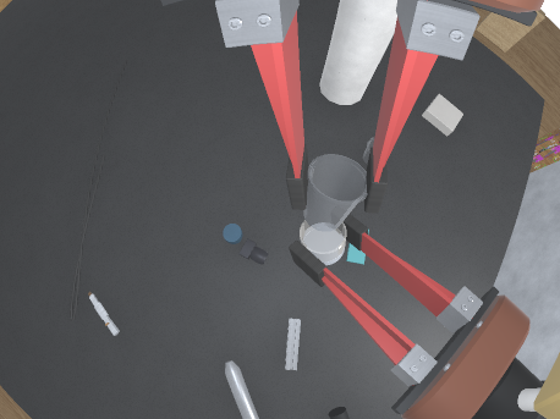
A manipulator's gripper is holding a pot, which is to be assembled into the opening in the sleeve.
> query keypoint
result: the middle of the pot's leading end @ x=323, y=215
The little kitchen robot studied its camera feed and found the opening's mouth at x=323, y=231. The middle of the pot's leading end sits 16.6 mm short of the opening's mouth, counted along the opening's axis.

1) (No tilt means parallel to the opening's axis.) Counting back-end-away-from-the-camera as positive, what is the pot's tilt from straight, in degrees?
5 degrees

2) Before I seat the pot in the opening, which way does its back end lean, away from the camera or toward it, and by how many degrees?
Away from the camera, by 5 degrees.

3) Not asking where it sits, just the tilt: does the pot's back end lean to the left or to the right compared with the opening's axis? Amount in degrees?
15 degrees right

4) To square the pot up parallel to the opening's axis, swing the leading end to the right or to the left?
right

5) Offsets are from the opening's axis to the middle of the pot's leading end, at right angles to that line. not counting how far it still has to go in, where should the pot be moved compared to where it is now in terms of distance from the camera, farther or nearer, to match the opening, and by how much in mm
nearer, 4 mm

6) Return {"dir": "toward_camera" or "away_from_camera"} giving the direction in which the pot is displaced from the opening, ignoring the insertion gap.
{"dir": "away_from_camera"}
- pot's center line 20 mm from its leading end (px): x=331, y=196
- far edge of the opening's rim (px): x=322, y=213
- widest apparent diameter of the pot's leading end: 39 px
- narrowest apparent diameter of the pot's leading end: 31 px
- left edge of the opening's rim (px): x=301, y=232
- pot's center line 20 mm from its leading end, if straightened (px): x=322, y=198
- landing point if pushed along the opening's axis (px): x=323, y=226
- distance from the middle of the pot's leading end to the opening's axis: 0.4 cm
